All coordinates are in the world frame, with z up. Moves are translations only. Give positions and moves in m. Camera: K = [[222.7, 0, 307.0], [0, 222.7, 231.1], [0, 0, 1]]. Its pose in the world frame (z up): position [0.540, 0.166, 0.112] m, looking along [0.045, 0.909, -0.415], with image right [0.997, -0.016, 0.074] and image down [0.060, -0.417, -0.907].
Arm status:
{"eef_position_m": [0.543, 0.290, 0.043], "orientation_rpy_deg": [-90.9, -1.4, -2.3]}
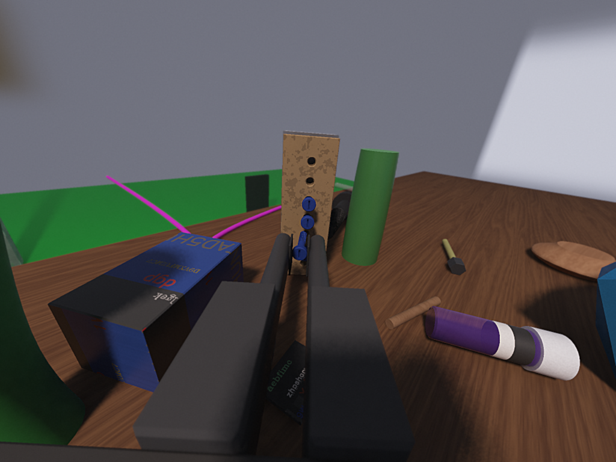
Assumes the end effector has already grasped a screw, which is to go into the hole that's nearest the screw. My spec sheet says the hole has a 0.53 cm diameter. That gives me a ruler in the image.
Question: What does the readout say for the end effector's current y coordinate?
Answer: 0.290
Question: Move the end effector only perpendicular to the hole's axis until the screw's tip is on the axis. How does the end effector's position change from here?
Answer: [0.002, 0.000, -0.003]
